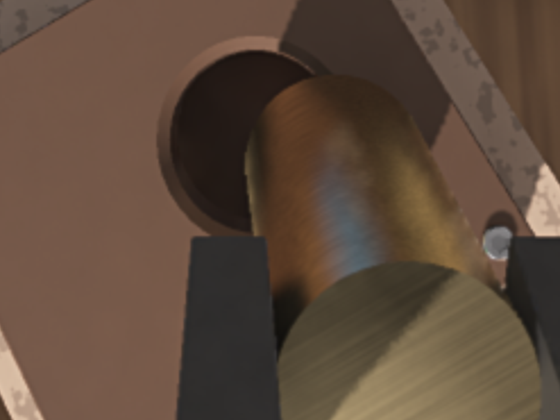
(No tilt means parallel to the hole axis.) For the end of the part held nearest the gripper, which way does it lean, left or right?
right
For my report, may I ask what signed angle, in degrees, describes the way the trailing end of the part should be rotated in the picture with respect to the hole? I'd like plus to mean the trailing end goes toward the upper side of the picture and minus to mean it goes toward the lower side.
+17°
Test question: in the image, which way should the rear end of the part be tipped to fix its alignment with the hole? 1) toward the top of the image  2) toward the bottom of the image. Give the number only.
1
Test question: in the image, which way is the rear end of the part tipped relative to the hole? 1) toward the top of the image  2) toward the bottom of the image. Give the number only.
2
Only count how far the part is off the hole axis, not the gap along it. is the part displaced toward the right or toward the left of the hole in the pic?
toward the right
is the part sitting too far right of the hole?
yes
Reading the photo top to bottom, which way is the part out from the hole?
Toward the bottom
